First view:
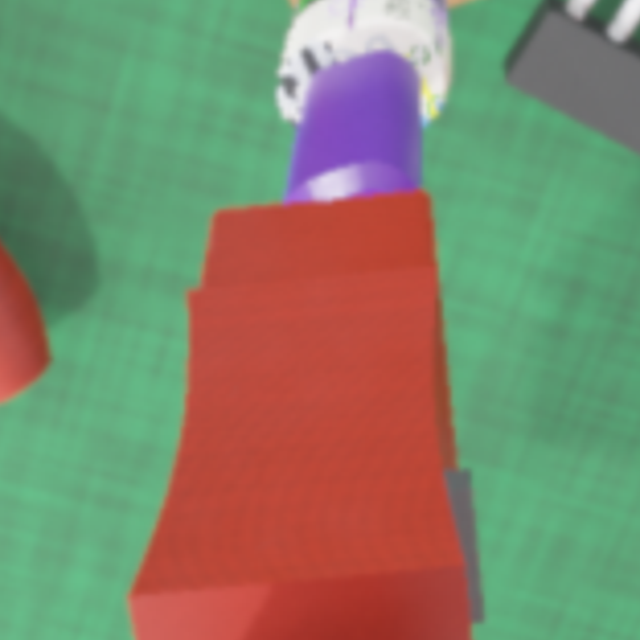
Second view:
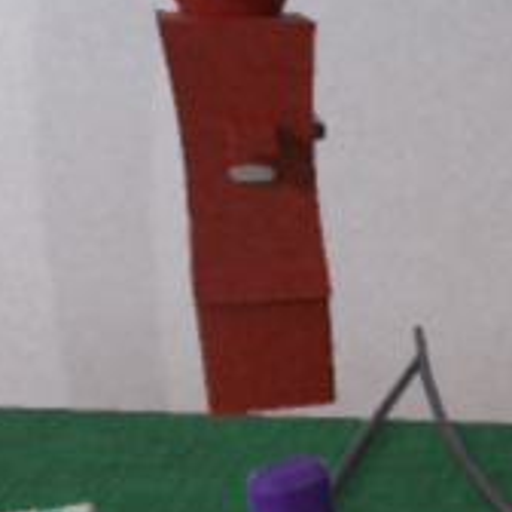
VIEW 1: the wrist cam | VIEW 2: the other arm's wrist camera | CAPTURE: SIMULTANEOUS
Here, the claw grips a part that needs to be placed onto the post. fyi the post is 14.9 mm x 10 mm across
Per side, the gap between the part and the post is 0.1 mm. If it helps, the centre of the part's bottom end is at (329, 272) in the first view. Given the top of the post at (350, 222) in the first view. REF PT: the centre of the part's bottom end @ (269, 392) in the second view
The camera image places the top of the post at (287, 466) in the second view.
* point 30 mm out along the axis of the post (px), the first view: (333, 386)
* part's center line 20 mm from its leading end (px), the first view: (325, 388)
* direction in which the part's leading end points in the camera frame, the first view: [-0.02, -0.33, 0.94]
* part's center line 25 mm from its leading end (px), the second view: (255, 245)
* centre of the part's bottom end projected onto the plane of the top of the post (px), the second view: (279, 462)
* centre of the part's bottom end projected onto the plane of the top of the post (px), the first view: (337, 207)

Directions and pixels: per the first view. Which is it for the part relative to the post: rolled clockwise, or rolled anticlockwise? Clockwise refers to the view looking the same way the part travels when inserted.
clockwise

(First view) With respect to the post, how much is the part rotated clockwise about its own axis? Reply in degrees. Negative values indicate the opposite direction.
16

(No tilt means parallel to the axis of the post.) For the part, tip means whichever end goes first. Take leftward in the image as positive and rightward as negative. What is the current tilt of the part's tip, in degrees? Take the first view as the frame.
2°

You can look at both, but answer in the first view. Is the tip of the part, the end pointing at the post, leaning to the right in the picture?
No

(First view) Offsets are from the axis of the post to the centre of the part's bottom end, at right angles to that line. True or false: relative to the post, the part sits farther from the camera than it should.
False

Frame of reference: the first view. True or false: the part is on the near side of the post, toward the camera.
True

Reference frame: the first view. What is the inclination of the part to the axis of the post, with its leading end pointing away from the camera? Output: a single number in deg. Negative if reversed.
1
